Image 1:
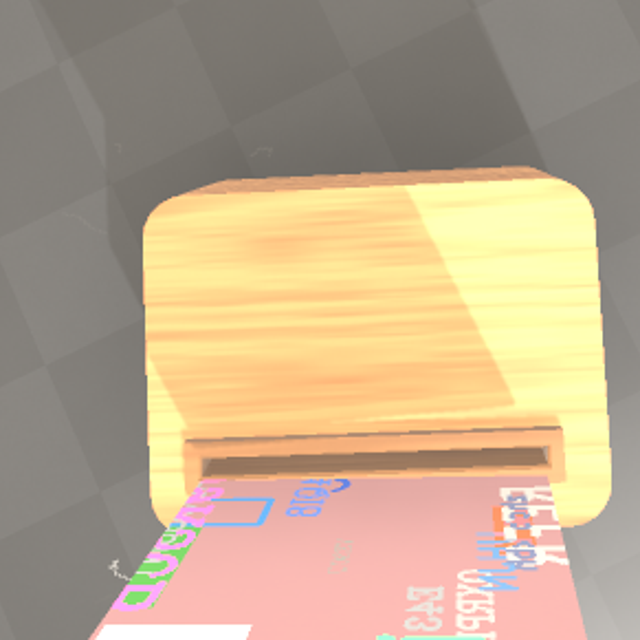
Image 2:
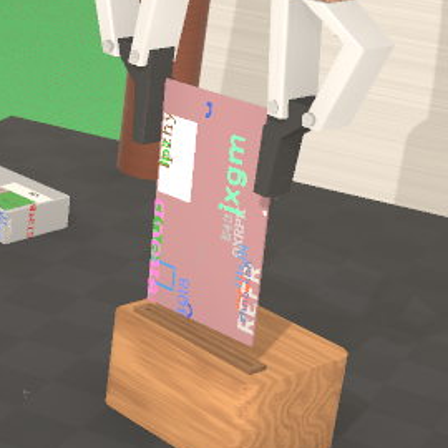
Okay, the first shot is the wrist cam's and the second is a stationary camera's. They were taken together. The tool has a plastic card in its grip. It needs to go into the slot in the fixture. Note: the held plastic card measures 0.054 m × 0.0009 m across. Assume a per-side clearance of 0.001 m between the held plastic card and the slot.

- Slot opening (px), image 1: x=373, y=462
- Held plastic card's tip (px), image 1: x=371, y=480
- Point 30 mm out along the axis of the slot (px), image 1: x=363, y=544
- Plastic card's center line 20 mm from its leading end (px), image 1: x=358, y=536
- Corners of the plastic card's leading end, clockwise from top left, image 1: x=209, y=479, x=538, y=474, x=538, y=481, x=210, y=485
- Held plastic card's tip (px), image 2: x=198, y=322
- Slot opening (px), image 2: x=198, y=335
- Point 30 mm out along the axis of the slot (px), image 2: x=208, y=260
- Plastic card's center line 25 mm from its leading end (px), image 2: x=204, y=258
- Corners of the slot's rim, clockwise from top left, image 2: x=143, y=308, x=149, y=306, x=256, y=364, x=250, y=365
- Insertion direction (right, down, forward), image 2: [-0.05, 0.91, 0.41]
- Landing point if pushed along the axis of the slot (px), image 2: x=196, y=335
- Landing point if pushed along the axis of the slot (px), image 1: x=373, y=467
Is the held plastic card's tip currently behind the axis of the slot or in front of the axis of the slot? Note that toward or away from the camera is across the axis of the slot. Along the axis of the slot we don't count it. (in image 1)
Behind
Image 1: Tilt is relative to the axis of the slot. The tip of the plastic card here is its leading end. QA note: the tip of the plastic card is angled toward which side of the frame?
Right
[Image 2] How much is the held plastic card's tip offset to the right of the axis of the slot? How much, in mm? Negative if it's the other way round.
-0.6
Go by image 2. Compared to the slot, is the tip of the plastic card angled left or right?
Right.
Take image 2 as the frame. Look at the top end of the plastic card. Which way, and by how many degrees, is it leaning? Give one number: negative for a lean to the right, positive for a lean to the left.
+2°
